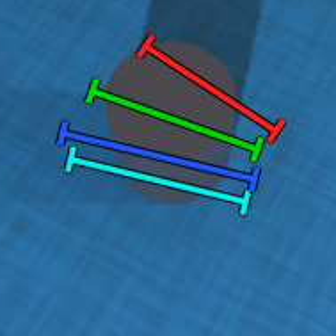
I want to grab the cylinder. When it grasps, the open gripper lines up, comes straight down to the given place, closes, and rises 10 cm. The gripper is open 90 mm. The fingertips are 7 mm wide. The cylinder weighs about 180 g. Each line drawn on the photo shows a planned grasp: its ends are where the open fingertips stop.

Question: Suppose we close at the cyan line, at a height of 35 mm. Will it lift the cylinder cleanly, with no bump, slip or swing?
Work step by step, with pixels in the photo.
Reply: Open fingertips: (70, 159) and (245, 201)
Way in: clear.
The fingers overlap it by 29 mm from their tips.
They meet a corner or a slope.
That's too steep for friction to hold.
Answer: No.
